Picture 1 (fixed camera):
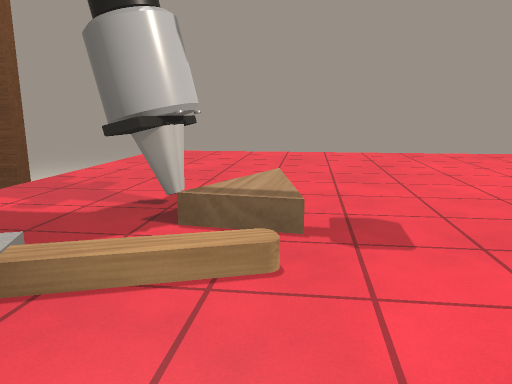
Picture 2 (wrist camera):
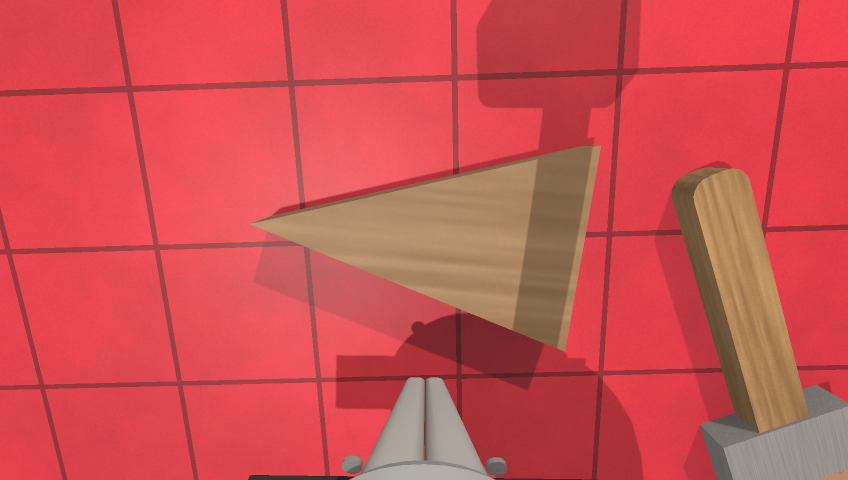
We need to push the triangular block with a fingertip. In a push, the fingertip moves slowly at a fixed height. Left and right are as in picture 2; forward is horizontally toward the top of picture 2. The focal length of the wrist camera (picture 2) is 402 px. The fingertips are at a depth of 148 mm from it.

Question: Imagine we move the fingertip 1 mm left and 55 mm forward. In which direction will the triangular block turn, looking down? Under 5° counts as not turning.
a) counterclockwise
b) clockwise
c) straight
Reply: b
